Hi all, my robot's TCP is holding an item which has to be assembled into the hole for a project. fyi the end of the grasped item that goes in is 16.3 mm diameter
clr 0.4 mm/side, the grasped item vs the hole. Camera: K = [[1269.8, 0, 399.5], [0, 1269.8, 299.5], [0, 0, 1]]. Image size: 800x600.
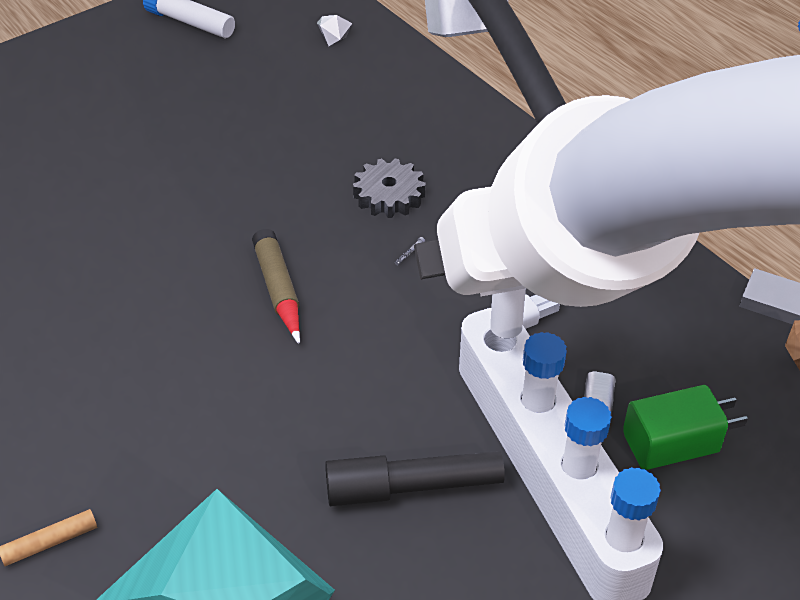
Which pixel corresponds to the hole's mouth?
(500, 338)
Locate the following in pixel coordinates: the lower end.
(506, 328)
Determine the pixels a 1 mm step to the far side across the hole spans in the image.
1.4
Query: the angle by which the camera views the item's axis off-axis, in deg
46°
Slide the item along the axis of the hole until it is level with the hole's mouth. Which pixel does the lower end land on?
(503, 351)
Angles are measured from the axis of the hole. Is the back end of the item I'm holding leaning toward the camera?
No.
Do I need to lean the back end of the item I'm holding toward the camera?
Yes.
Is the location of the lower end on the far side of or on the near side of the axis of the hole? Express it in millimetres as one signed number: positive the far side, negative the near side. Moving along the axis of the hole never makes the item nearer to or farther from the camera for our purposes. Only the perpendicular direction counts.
-8.6
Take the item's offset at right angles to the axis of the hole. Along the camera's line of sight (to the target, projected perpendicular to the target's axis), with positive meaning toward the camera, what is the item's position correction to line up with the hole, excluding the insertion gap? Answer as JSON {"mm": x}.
{"mm": -8.6}
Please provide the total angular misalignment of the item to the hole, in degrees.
4°
